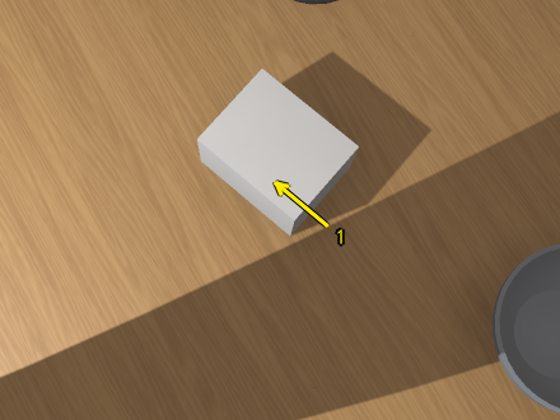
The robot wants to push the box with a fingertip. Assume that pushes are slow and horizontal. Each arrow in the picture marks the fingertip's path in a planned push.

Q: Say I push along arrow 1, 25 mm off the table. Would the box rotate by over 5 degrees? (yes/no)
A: yes
